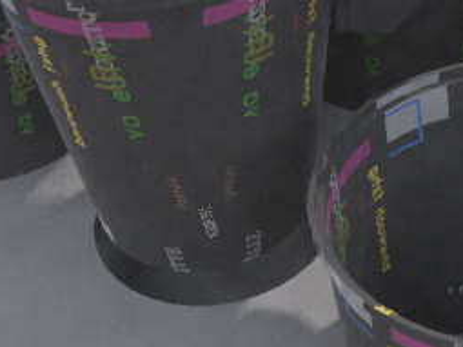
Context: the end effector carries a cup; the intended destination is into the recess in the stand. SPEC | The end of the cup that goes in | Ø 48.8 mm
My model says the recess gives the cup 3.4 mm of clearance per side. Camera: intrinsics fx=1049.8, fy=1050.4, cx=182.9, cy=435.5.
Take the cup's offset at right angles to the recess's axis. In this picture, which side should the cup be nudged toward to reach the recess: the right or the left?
It should be nudged toward the right.
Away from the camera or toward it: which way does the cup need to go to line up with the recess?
toward
